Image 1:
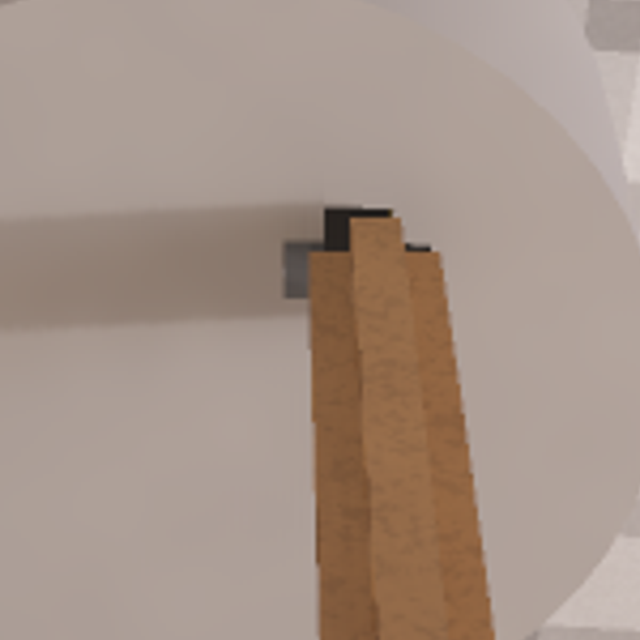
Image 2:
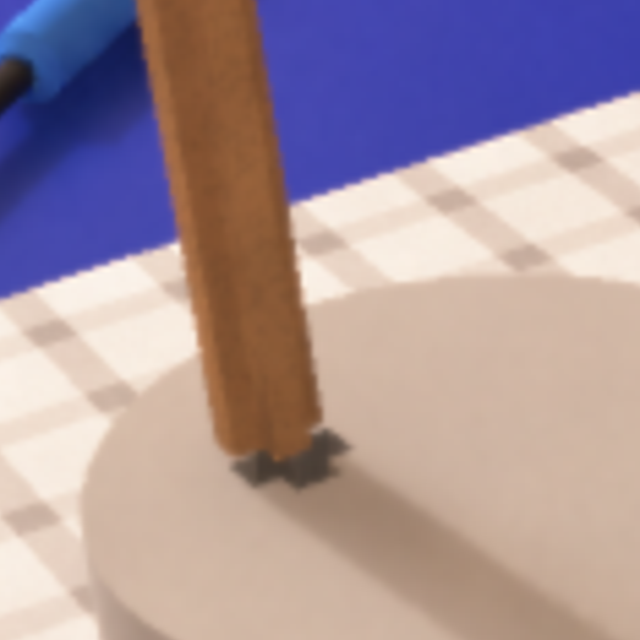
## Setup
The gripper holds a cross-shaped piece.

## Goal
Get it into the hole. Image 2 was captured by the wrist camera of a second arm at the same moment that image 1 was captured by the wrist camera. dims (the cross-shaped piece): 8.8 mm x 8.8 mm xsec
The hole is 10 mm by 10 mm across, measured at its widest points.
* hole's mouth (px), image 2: [291, 457]
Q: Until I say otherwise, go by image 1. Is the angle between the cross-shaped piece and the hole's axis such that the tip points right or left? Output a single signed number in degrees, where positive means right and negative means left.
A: -2
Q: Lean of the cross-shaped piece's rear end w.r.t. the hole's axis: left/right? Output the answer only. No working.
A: right
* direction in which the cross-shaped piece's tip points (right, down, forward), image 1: [-0.02, -0.65, 0.76]
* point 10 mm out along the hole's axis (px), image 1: [356, 351]
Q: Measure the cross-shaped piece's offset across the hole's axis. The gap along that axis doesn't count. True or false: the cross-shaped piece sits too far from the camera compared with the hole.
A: False
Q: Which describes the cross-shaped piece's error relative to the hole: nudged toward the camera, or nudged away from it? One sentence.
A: It's nudged toward the camera.
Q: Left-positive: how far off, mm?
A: -1 mm
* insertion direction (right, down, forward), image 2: [0.07, 0.82, 0.57]
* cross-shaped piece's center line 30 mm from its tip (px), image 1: [397, 547]
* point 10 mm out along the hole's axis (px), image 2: [279, 357]
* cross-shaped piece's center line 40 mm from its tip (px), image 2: [196, 5]
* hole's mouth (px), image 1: [356, 271]
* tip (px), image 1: [374, 274]
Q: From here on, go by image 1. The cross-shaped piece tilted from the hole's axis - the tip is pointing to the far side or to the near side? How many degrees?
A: far side, 1 degree
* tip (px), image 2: [270, 434]
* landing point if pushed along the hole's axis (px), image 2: [272, 456]
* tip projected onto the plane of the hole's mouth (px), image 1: [373, 256]
